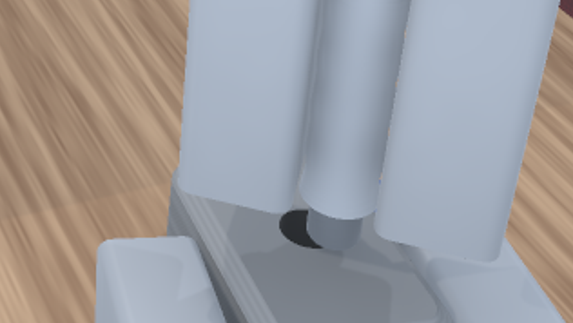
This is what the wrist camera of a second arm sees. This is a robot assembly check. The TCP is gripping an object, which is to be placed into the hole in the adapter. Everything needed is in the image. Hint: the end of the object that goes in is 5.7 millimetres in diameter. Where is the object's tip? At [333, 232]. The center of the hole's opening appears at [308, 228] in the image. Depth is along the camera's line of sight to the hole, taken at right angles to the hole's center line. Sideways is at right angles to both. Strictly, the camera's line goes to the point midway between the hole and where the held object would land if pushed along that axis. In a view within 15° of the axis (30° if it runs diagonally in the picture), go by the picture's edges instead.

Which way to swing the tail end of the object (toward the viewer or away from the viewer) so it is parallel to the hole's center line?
away
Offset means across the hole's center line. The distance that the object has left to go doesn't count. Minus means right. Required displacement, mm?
2.6 mm
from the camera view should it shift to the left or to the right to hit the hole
to the left
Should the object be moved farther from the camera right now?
Yes
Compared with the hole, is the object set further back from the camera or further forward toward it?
Further forward
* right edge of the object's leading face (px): [360, 238]
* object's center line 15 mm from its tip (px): [348, 126]
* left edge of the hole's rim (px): [279, 222]
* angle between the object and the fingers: 0°
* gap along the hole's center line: 1.7 mm
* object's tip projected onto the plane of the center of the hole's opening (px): [331, 244]
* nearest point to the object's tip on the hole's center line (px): [310, 216]
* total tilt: 4°
